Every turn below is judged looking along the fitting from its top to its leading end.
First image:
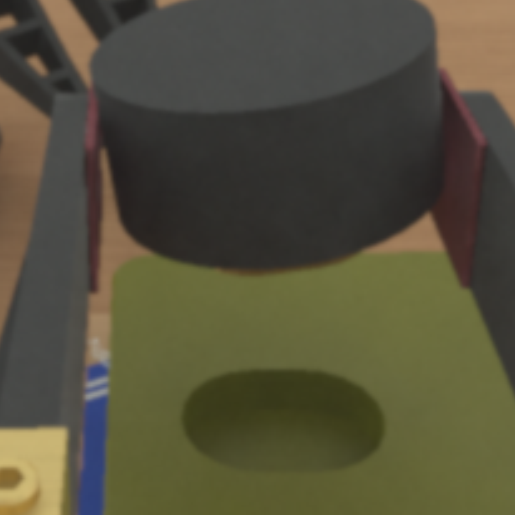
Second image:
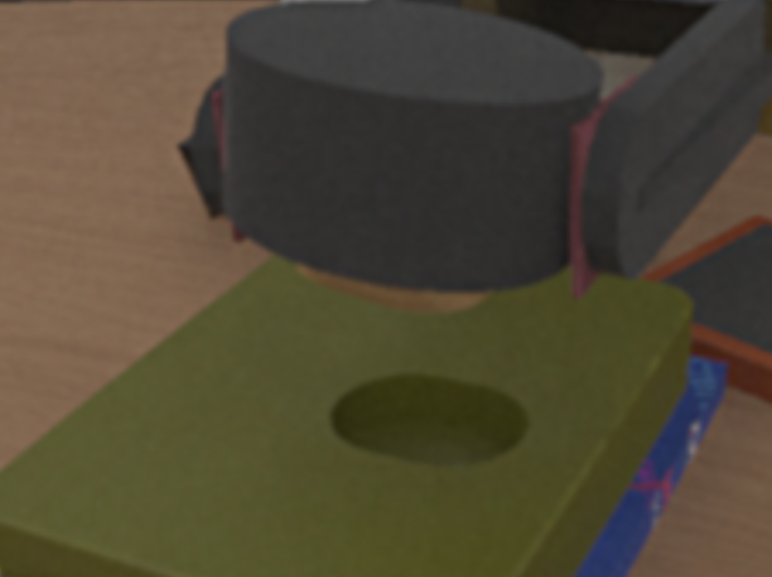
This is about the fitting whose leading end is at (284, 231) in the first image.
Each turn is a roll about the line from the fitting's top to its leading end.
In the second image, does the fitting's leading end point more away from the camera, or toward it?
away
